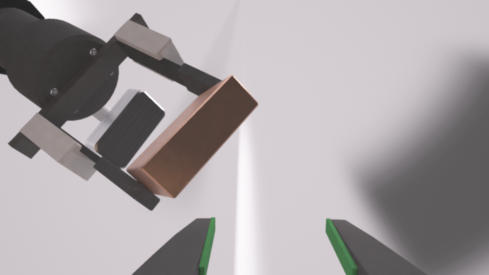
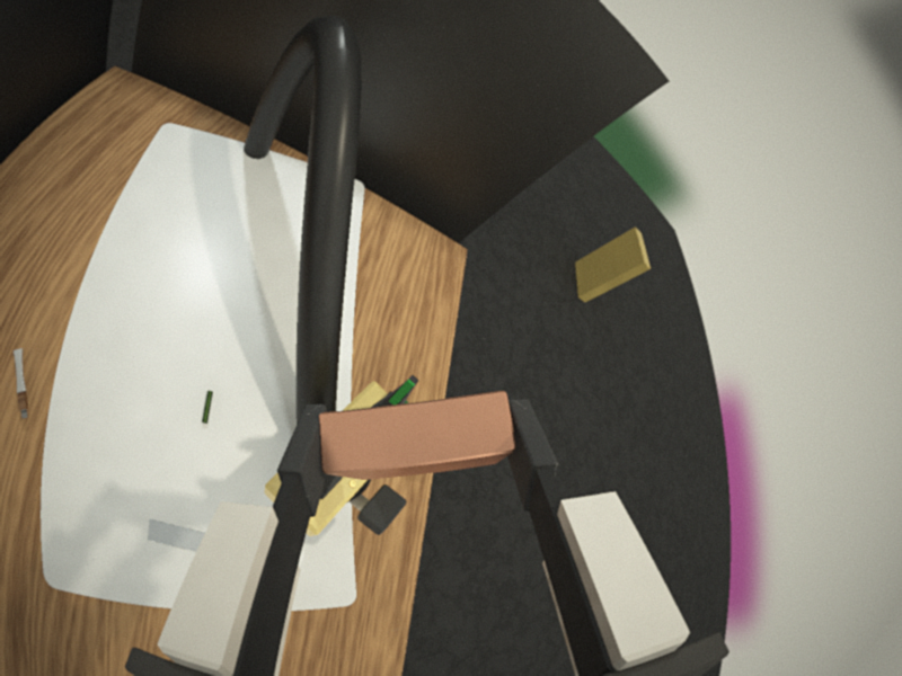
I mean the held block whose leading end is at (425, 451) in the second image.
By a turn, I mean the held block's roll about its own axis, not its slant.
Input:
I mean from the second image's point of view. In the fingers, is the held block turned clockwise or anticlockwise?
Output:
anticlockwise
